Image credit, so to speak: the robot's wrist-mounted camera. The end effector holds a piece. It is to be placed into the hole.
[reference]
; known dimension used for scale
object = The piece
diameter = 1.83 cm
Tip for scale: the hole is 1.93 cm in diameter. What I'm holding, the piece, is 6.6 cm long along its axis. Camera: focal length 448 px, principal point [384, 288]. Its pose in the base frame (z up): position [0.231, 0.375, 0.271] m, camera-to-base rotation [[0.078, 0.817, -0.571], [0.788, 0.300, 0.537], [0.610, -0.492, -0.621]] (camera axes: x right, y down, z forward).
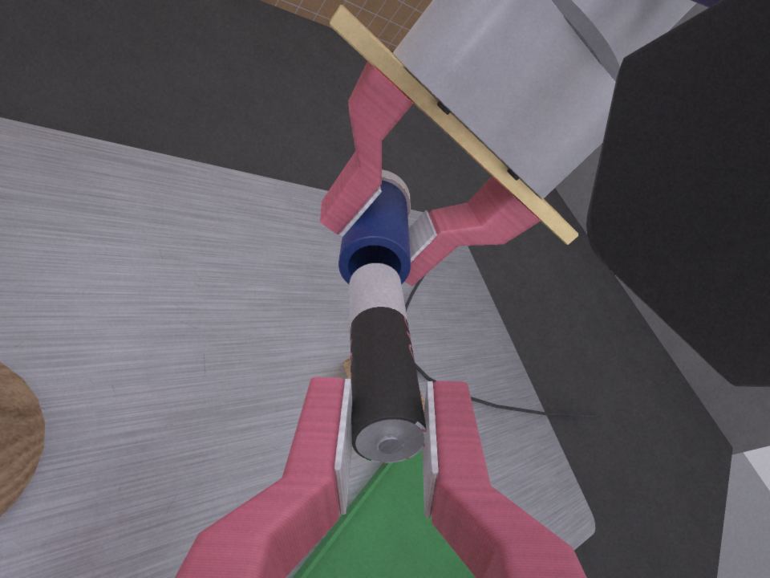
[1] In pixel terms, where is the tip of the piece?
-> [375, 284]

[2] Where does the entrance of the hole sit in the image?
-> [374, 267]

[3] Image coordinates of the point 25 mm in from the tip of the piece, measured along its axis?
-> [379, 330]

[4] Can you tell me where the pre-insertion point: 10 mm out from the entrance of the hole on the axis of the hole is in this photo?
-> [373, 284]

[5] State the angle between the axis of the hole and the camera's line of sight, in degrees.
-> 37.4

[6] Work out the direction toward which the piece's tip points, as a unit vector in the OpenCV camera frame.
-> [-0.07, -0.59, 0.81]

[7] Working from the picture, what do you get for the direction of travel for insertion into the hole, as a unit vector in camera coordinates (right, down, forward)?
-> [0.01, -0.64, 0.76]

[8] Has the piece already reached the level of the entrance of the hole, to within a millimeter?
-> No

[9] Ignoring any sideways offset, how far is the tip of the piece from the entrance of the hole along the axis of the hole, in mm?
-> 6.3 mm

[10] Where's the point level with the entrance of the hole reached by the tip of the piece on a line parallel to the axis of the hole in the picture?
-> [375, 273]

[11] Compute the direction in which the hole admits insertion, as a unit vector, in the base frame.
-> [-0.96, 0.22, -0.15]

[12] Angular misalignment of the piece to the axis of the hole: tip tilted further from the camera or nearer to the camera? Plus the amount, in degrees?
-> 4.2 degrees further

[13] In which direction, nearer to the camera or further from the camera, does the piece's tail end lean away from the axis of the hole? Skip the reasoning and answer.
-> Nearer

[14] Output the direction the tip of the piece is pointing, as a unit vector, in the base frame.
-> [-0.95, 0.20, -0.26]

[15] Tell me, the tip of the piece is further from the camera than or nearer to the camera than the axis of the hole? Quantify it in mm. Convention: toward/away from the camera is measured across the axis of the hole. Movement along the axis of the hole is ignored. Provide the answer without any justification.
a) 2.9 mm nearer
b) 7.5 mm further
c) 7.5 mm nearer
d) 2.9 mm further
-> d

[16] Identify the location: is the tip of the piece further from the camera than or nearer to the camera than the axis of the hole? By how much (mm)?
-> 2.9 mm further

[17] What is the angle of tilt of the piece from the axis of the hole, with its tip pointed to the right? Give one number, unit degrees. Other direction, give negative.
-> -4.4

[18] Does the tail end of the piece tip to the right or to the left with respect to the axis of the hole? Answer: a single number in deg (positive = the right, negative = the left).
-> 4.4

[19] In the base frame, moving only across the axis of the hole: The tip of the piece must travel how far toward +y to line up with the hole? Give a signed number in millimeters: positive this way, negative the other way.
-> -1.9

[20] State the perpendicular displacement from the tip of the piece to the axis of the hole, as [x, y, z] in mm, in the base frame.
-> [-0.8, -1.9, 2.1]

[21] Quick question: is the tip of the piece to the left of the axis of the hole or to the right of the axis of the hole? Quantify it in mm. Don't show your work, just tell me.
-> 0.4 mm right
